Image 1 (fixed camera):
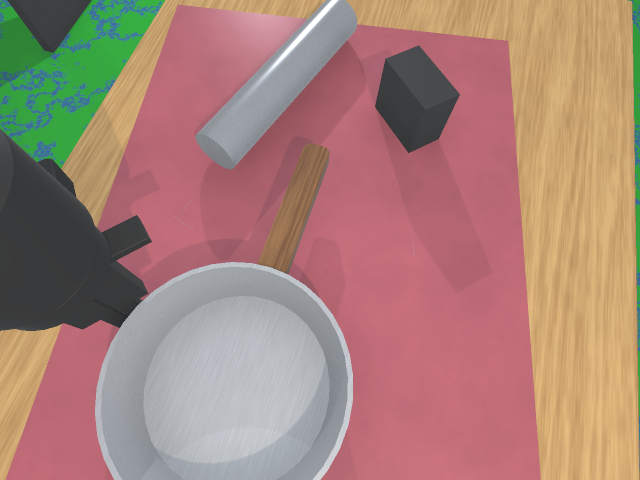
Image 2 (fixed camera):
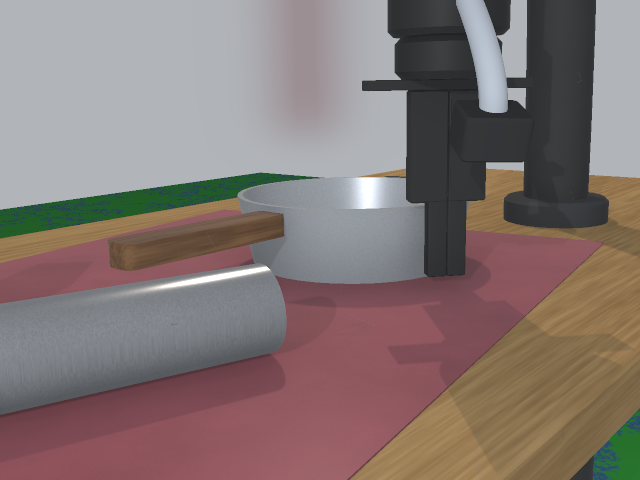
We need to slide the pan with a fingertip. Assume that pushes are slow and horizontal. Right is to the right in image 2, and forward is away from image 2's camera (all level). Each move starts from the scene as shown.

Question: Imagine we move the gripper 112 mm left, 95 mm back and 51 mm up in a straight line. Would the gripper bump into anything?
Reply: No

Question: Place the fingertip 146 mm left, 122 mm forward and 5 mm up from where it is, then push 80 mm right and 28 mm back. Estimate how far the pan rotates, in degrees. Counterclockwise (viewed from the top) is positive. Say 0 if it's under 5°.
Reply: -19

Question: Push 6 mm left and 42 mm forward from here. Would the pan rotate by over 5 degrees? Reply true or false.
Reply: true
